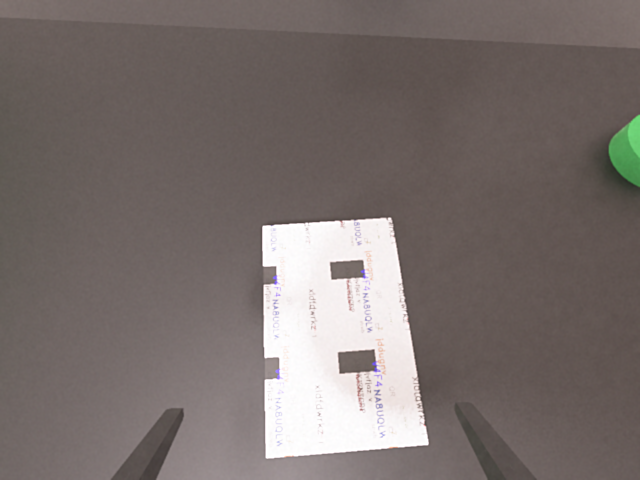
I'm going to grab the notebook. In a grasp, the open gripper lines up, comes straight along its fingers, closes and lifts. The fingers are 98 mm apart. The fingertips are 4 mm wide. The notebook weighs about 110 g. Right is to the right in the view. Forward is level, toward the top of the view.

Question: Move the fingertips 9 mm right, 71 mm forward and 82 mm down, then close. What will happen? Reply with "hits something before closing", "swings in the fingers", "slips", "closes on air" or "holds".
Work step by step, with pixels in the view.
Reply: Open fingertips: (257, 282) and (409, 279)
Their height above the table: 8 mm
Way in: clear.
The fingers overlap it by 5 mm from their tips.
Width at the pads: 87 mm
Once gripped, the pads press on it head-on.
Weight: about 110 g
Center of mass: (336, 325)
The pads can hold that.
Answer: holds

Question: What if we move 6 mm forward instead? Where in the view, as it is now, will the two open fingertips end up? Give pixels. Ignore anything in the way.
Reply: (186, 393) and (452, 387)

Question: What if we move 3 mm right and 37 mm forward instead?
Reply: (203, 310) and (448, 305)

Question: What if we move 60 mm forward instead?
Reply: (203, 254) and (434, 250)

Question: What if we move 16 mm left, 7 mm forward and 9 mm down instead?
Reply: (153, 389) and (403, 384)
